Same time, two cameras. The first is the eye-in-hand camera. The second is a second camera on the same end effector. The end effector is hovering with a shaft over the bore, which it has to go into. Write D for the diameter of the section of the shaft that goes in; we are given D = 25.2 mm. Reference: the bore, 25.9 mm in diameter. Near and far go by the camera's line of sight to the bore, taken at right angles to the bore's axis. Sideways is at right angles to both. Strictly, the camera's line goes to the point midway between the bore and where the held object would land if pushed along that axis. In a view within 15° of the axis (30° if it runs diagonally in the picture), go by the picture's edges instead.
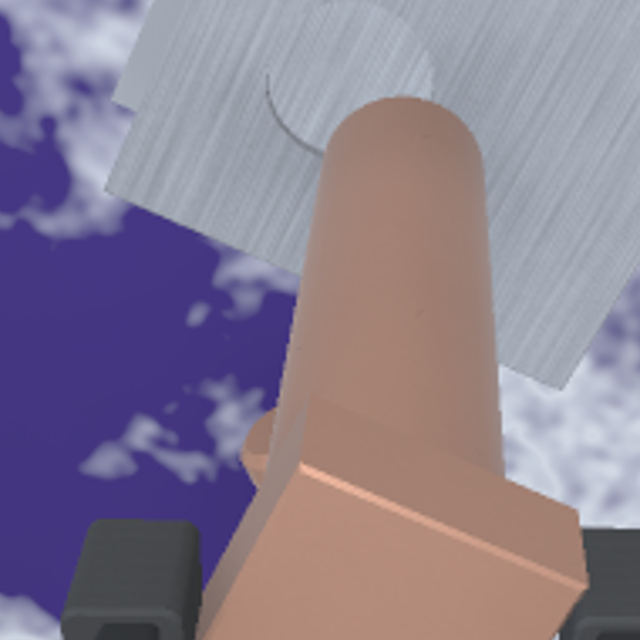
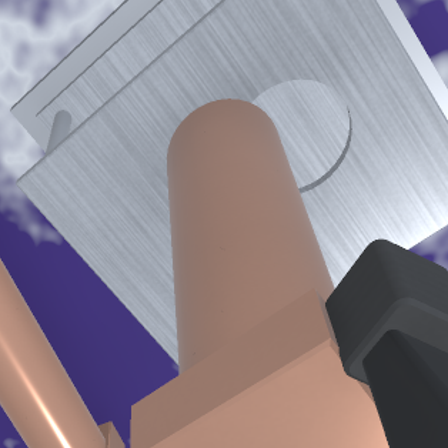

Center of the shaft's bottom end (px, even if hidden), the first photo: [403, 169]
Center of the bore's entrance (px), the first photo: [349, 83]
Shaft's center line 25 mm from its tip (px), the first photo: [399, 233]
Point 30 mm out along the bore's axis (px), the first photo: [343, 152]
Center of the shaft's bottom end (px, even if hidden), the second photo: [222, 154]
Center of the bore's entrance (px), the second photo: [291, 140]
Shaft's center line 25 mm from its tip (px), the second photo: [230, 196]
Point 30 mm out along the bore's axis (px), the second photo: [309, 192]
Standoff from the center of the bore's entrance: 3 mm
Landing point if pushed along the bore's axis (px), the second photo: [221, 150]
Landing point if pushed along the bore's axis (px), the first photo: [403, 163]
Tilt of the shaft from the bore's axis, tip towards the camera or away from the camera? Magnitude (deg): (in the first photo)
0 degrees
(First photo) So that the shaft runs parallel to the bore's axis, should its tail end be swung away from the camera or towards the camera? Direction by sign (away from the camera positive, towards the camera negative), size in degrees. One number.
0
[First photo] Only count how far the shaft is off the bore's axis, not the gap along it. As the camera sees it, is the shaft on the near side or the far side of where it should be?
the far side
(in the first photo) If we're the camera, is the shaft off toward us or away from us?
away from us
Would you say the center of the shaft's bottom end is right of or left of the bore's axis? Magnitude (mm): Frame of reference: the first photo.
9 mm right
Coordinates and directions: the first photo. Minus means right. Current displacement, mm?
-9 mm
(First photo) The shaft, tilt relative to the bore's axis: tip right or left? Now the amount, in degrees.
1 degree right
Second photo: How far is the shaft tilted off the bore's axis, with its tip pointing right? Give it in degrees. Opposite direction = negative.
-1
